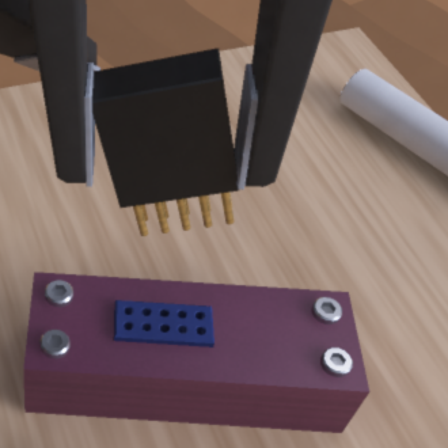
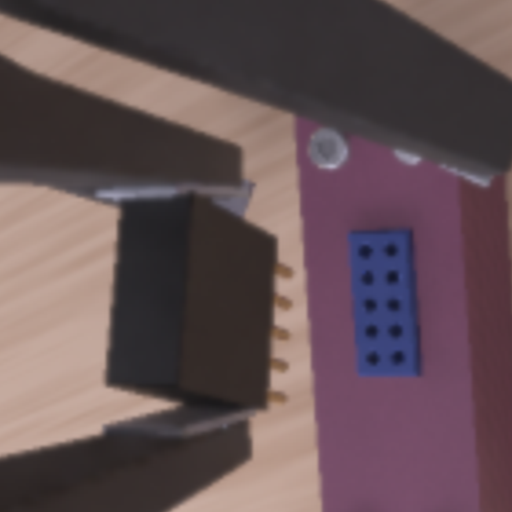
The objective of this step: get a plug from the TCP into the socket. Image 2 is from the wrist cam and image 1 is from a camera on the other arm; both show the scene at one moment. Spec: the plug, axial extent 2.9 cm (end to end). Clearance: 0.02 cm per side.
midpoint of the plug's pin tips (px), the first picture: (186, 220)
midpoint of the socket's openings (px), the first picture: (164, 320)
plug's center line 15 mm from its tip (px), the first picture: (170, 150)
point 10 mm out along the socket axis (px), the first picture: (170, 290)
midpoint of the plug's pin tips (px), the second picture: (270, 335)
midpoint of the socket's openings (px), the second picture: (381, 304)
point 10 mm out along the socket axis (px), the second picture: (347, 313)
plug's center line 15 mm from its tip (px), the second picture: (211, 312)
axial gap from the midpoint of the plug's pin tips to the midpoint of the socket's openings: 29.7 mm
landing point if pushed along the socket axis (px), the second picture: (382, 304)
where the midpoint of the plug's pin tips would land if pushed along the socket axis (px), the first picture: (164, 319)

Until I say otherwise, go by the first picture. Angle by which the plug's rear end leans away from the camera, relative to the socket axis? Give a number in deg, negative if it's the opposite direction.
+2

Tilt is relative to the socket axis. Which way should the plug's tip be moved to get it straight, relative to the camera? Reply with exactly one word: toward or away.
away

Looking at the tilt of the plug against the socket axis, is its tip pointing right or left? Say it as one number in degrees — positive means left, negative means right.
-18

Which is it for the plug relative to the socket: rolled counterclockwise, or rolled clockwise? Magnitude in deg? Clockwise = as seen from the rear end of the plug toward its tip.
0 deg

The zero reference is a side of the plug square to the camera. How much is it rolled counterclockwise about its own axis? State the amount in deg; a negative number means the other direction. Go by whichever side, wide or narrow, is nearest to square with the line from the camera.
-6
